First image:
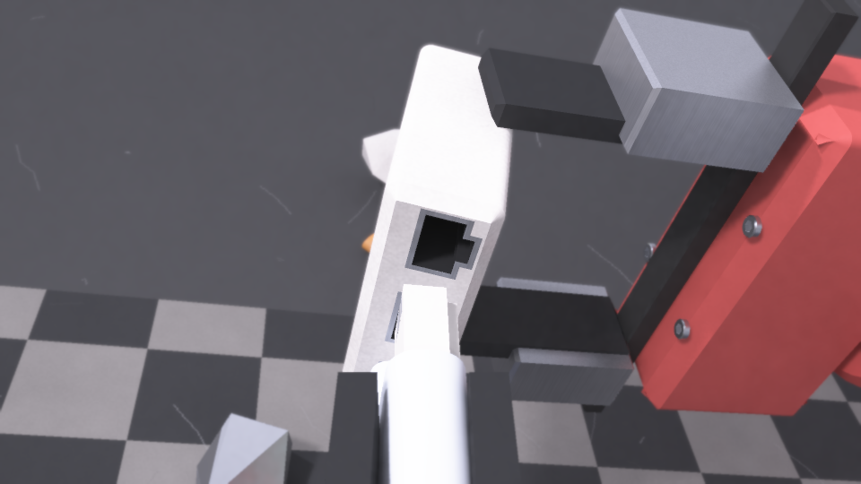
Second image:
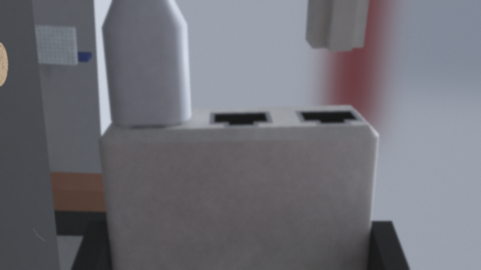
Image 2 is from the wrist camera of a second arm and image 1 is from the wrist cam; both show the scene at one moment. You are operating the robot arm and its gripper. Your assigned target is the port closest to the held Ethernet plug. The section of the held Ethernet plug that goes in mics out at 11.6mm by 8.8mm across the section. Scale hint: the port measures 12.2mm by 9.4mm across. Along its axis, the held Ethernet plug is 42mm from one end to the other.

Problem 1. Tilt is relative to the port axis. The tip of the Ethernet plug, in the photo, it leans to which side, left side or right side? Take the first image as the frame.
left
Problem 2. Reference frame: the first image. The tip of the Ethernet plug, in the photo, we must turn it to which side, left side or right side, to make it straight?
right
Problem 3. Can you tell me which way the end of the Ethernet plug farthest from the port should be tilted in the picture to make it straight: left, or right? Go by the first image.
Left
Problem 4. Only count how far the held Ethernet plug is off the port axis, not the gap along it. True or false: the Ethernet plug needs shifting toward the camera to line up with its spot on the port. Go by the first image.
False
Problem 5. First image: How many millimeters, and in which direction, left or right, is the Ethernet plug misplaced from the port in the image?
1 mm, left
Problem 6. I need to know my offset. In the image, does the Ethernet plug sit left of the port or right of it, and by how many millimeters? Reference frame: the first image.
Left of it, 1 mm
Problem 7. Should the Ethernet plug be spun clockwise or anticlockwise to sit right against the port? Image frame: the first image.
clockwise
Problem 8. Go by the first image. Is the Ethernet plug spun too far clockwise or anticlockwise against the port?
anticlockwise
